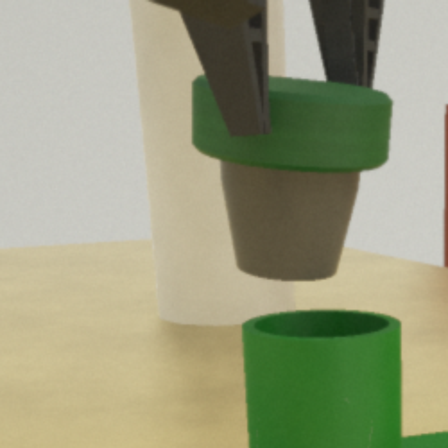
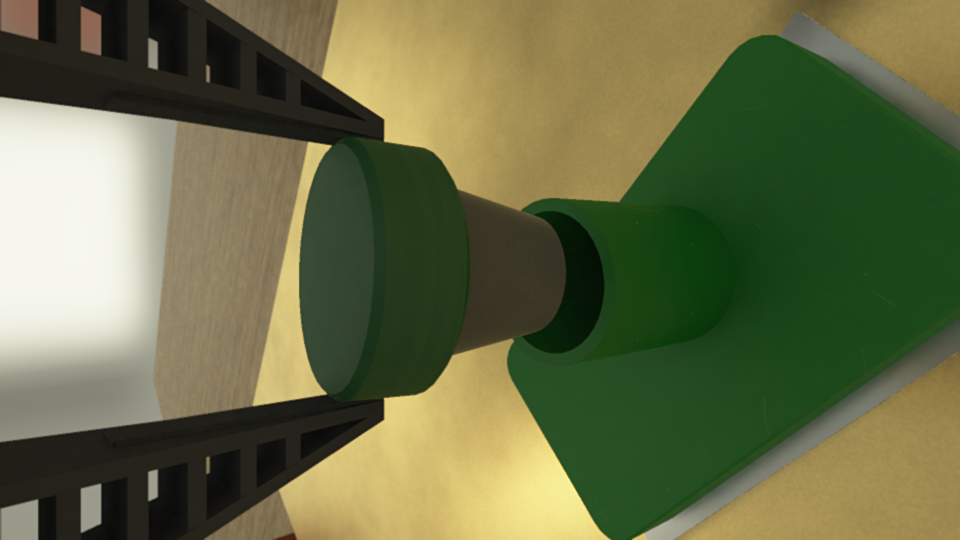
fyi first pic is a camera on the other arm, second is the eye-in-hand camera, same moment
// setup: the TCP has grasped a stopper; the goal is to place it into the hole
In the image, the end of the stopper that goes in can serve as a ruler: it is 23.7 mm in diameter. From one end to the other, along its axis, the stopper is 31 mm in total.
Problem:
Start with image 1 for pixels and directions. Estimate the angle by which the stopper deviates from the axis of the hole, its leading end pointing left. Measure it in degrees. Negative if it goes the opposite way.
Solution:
5
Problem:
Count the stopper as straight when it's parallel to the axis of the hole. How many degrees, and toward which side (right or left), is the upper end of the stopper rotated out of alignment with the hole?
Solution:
5° to the right
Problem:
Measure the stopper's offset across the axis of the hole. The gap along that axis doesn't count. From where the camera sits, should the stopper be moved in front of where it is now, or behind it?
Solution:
in front
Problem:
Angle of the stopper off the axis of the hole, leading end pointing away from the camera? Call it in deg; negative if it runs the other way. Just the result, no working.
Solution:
6
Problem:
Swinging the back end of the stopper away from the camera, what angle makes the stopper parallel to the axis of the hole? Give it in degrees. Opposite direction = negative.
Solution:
6
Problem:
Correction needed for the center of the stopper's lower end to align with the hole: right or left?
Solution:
Right
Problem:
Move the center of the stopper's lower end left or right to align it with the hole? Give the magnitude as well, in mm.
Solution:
5.9 mm right
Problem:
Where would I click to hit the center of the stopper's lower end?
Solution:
(287, 268)
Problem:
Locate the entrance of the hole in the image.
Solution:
(322, 323)
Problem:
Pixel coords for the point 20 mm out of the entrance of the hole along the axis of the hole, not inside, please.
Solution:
(318, 211)
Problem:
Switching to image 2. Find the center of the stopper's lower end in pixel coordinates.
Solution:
(528, 274)
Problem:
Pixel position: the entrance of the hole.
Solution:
(548, 282)
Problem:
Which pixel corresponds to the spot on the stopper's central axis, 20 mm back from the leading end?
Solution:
(409, 270)
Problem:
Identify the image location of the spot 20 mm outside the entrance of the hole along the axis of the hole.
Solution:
(454, 288)
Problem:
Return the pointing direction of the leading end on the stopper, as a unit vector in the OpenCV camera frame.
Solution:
[0.85, 0.03, 0.52]
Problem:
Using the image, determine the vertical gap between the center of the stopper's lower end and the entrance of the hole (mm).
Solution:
10.0
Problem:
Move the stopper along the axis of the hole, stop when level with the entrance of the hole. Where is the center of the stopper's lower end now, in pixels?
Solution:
(572, 271)
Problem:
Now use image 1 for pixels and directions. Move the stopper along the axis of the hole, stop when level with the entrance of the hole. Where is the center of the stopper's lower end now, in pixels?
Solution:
(289, 323)
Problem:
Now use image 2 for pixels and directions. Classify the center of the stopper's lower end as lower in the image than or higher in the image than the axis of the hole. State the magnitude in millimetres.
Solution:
1.5 mm higher
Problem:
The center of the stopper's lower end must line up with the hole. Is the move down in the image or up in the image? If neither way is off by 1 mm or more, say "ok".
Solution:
Down
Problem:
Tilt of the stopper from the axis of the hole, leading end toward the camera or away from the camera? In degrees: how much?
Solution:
7° toward
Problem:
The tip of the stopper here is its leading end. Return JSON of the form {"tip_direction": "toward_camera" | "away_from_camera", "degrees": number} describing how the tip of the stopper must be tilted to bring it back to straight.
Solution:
{"tip_direction": "away_from_camera", "degrees": 7}
